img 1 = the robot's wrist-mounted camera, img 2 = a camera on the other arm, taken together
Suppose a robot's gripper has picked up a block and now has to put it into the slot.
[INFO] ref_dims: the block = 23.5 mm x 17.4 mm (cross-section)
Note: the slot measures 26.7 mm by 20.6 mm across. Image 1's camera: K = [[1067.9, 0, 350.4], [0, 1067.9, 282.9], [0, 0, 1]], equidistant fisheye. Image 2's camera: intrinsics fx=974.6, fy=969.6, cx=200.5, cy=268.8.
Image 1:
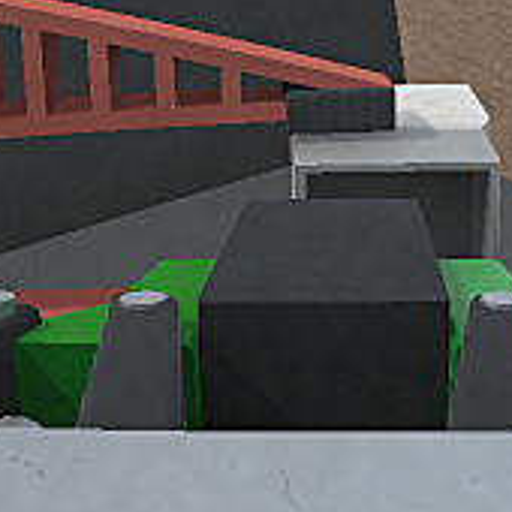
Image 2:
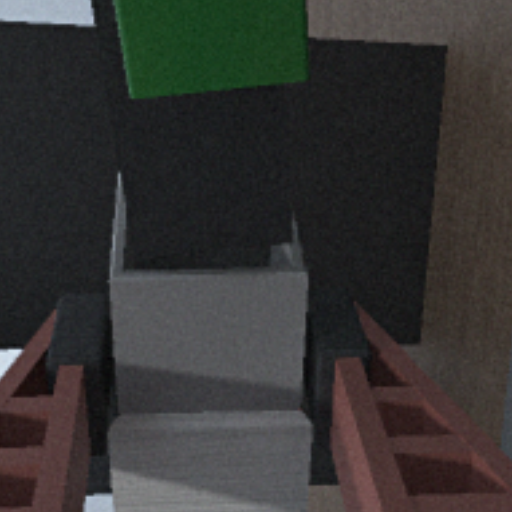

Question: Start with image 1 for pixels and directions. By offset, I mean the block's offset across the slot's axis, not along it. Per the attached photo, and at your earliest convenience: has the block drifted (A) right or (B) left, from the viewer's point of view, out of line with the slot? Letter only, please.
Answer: B

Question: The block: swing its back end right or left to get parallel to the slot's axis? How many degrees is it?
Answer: 0°

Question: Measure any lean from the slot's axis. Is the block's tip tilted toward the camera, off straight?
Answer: No.

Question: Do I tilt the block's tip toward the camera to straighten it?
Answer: Yes.
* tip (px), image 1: [332, 259]
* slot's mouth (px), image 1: [398, 238]
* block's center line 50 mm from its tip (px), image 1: [324, 384]
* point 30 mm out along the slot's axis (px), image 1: [411, 316]
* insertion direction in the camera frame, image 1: [-0.01, -0.35, 0.94]
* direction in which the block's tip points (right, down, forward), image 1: [0.00, -0.26, 0.97]
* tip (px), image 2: [210, 200]
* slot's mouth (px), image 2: [204, 214]
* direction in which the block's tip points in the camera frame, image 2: [0.11, 0.83, 0.55]
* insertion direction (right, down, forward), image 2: [0.01, 0.84, 0.54]
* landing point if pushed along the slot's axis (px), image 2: [210, 252]
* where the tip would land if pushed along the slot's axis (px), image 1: [333, 242]
